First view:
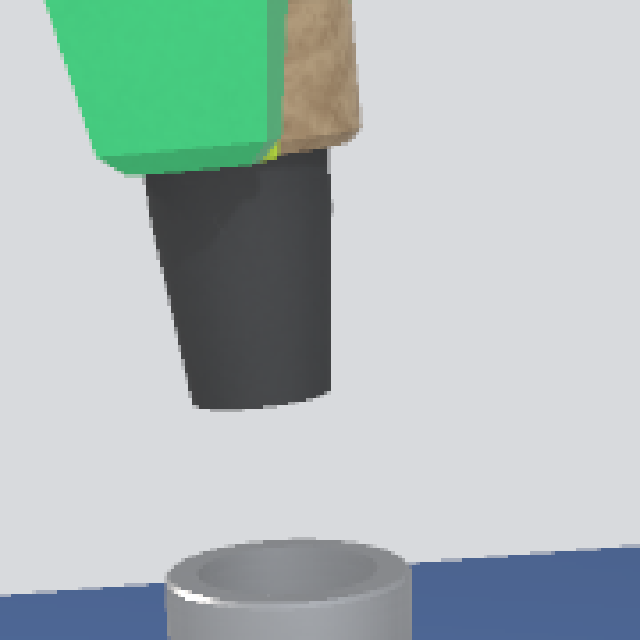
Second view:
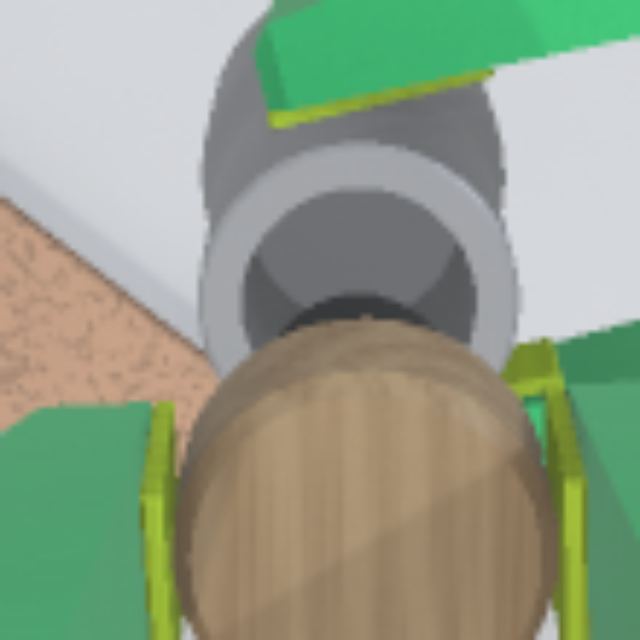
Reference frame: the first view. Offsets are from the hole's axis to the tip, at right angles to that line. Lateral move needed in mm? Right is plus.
1.6 mm
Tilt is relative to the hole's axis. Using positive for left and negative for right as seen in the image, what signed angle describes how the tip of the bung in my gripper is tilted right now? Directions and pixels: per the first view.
-3.8°
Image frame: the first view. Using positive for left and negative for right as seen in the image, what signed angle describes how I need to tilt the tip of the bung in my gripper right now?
3.8°
